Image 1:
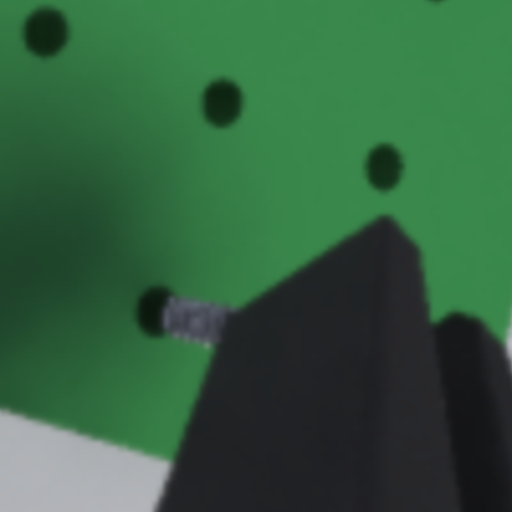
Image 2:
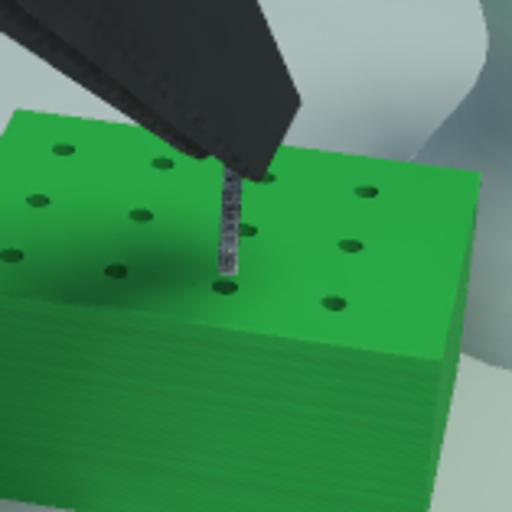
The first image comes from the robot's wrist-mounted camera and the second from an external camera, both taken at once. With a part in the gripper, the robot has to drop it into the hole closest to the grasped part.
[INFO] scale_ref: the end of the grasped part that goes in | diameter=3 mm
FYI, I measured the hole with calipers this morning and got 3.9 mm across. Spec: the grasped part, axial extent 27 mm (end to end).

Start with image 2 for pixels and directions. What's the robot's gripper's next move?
It's lined up and straight, so push it straight in.
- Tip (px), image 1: (178, 317)
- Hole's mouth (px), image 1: (157, 311)
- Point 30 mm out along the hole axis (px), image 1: (376, 354)
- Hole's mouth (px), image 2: (224, 287)
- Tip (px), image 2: (227, 271)
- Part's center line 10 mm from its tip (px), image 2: (230, 214)
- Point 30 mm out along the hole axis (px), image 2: (235, 113)
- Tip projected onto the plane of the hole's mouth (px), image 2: (226, 287)
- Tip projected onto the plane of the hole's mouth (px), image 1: (160, 313)
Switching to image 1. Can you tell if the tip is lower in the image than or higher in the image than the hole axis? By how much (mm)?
0 mm
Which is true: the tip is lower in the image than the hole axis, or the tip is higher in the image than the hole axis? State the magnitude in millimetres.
0 mm
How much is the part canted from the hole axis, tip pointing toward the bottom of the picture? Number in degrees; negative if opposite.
0
